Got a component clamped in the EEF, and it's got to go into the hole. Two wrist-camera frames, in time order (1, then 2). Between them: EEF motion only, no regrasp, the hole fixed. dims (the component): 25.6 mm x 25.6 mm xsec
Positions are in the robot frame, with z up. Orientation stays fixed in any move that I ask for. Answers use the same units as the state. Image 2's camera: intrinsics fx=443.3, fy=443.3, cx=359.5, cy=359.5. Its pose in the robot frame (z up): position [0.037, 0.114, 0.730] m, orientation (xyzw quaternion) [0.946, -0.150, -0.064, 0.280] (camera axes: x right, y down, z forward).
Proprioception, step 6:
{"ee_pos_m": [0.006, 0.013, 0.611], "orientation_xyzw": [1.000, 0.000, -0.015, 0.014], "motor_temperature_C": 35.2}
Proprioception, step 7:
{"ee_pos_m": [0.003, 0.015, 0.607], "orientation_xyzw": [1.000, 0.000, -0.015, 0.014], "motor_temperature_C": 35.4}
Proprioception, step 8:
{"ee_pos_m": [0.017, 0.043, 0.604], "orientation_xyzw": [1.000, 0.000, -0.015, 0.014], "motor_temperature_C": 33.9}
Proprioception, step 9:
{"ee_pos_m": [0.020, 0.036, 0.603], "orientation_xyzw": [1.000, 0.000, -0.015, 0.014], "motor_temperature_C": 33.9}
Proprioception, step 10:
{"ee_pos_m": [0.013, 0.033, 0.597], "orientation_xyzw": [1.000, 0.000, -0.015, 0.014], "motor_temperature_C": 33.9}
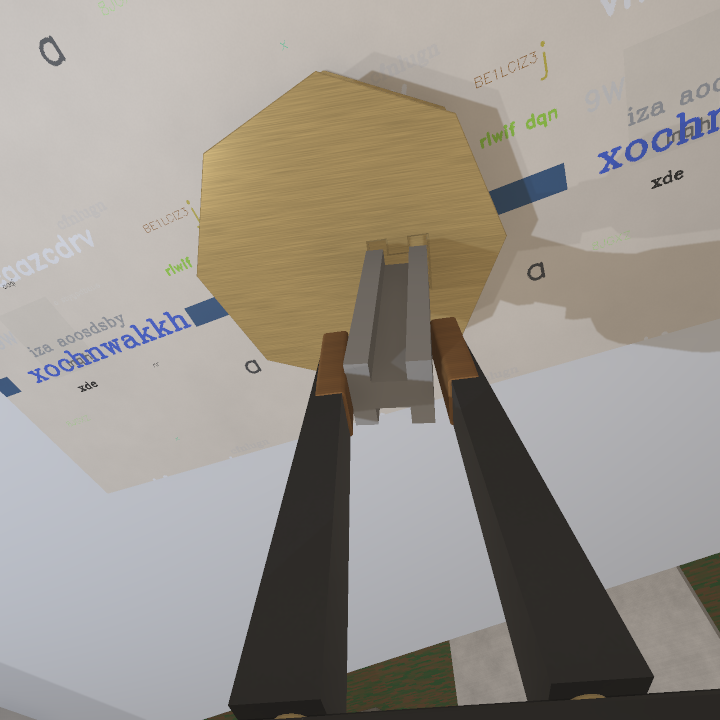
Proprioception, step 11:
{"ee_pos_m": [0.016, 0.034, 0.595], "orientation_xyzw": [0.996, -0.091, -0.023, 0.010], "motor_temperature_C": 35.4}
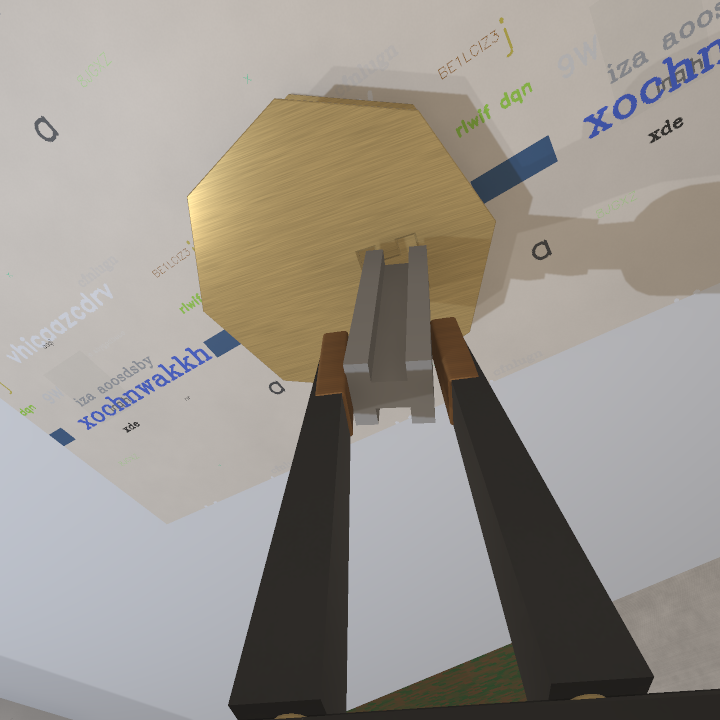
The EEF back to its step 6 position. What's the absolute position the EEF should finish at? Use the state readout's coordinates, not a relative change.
[0.006, 0.013, 0.611]
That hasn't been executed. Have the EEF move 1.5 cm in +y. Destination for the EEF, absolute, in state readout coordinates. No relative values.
[0.016, 0.049, 0.595]
